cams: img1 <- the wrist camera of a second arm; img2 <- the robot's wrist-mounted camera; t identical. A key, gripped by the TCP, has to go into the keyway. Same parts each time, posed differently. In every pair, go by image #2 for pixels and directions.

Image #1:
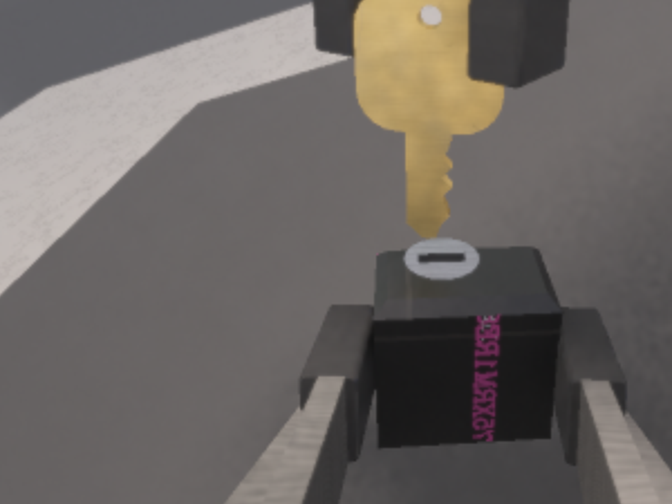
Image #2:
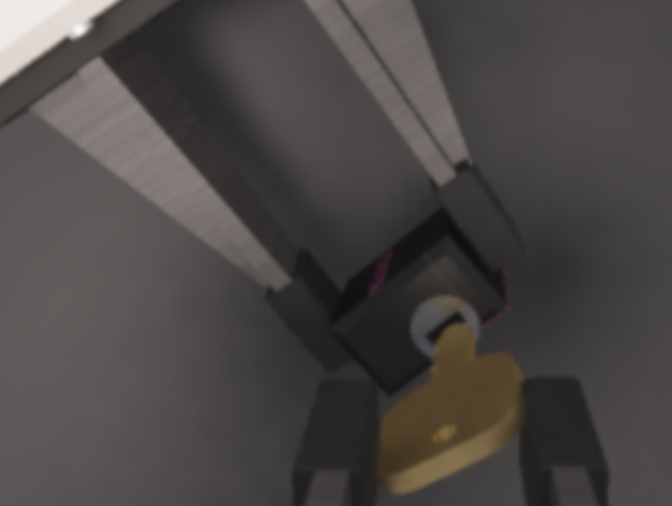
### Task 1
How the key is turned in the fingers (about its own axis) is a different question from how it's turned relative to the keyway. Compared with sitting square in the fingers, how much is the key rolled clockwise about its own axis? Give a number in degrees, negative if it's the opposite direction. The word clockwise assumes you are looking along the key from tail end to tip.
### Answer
-28
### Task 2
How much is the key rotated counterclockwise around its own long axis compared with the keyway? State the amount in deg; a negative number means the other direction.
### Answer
-11
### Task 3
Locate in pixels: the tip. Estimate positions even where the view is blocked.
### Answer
(453, 331)

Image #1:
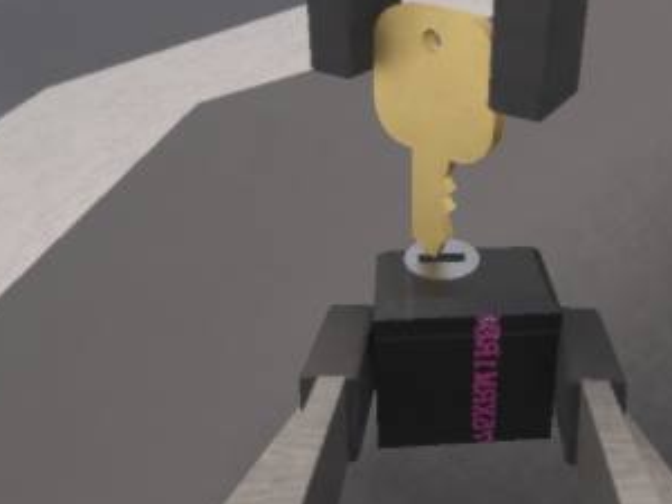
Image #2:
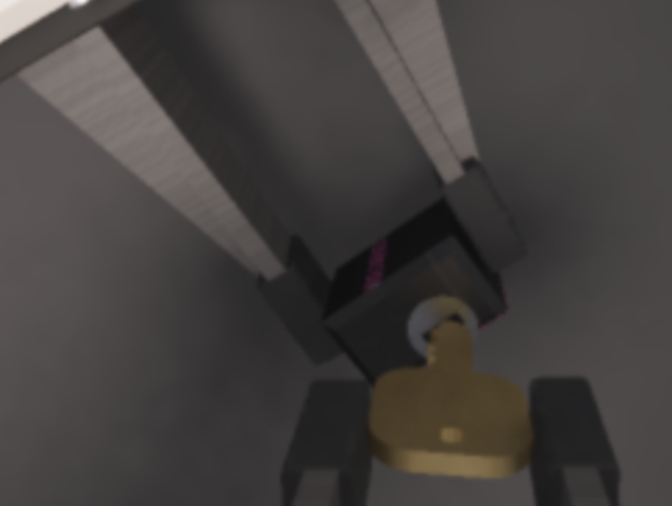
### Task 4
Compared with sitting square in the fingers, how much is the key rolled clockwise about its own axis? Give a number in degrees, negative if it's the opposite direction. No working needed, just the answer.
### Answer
6
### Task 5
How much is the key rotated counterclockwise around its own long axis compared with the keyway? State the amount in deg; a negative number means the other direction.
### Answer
-40
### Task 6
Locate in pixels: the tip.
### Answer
(448, 327)

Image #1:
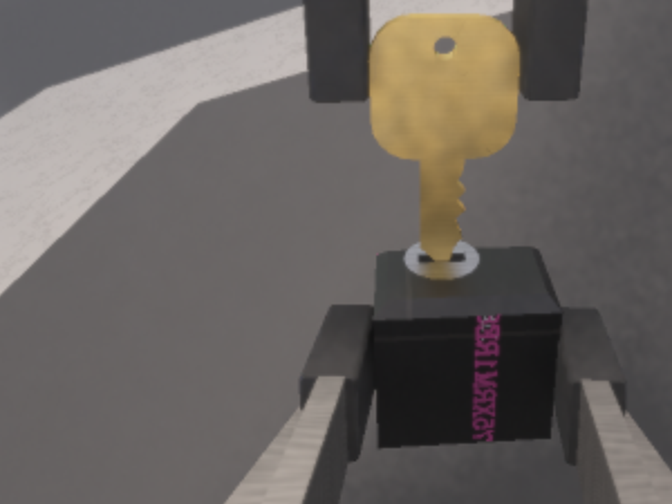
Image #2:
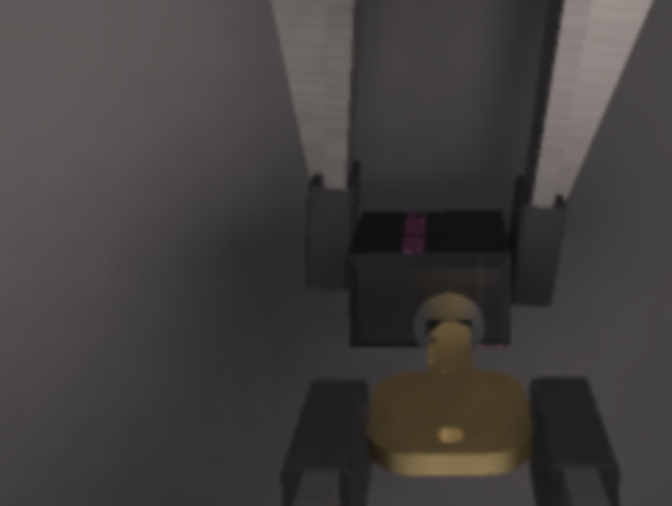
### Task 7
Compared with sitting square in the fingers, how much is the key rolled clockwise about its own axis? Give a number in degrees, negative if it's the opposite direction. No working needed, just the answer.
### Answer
0
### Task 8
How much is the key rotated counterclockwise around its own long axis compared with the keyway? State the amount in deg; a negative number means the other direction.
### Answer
0
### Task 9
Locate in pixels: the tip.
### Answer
(448, 327)

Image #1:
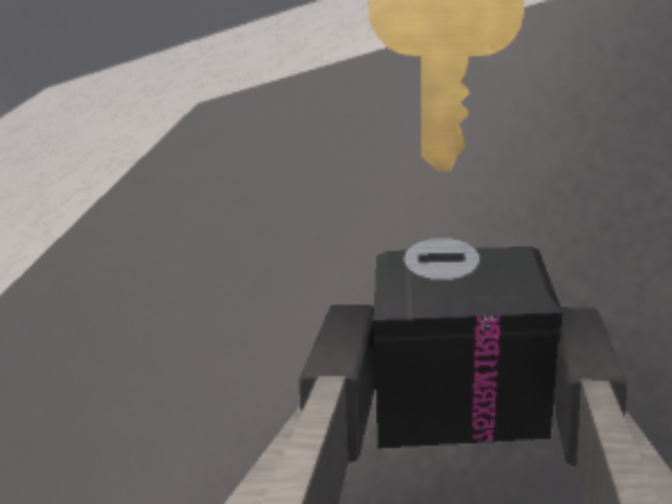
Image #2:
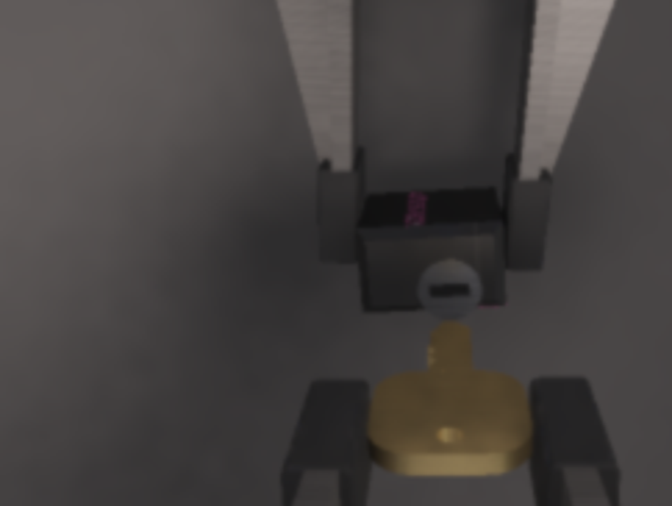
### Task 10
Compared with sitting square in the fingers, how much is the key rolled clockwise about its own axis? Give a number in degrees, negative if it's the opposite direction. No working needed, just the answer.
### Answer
0
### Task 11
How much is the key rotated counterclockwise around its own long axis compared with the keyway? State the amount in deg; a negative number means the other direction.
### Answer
-3
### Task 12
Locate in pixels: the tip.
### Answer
(448, 327)

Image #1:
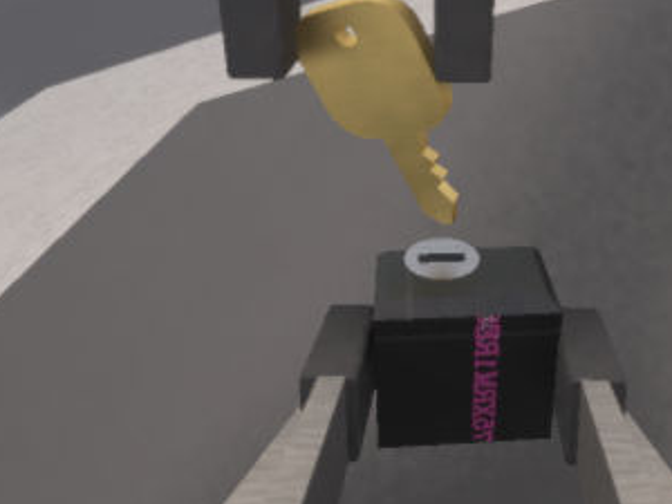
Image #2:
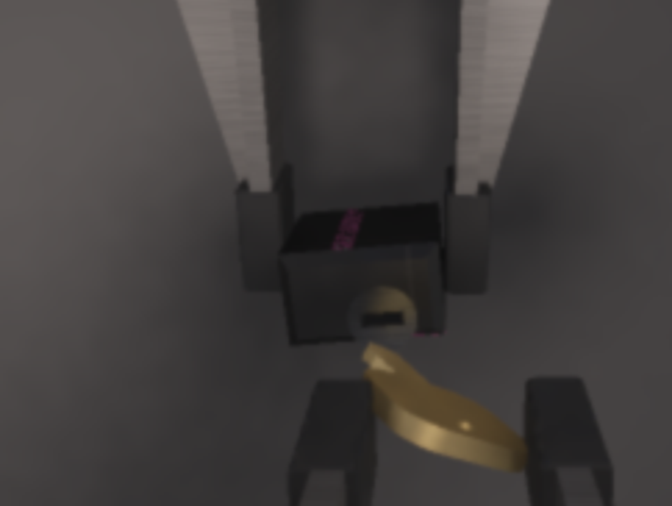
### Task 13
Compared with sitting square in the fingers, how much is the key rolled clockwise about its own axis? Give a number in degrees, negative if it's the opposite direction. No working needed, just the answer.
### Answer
26
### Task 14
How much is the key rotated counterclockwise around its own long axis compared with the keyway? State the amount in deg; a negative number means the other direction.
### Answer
-31
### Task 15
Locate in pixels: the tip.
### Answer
(372, 350)
